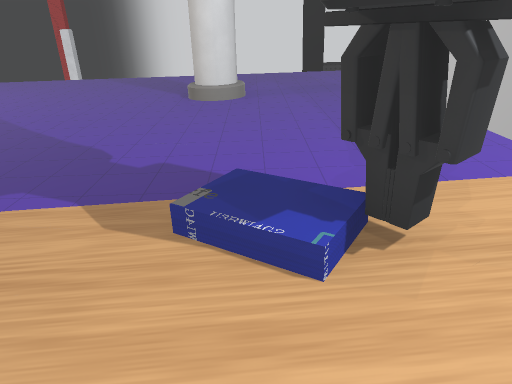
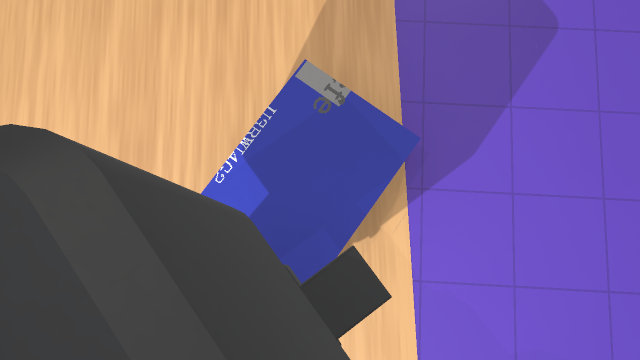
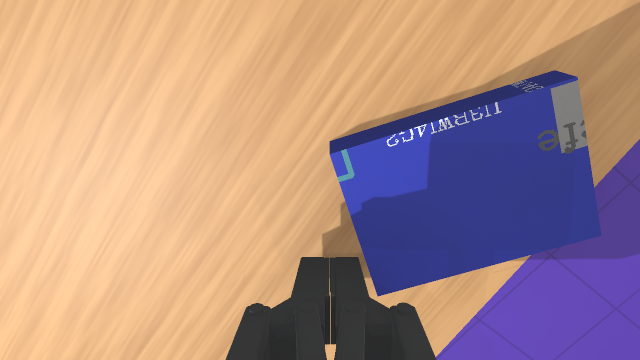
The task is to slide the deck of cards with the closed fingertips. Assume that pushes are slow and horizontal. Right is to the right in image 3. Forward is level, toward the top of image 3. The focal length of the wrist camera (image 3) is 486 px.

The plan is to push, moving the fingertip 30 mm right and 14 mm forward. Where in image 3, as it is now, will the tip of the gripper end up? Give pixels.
(412, 247)

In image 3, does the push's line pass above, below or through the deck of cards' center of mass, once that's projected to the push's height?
Below it

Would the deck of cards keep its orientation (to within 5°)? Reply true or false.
false
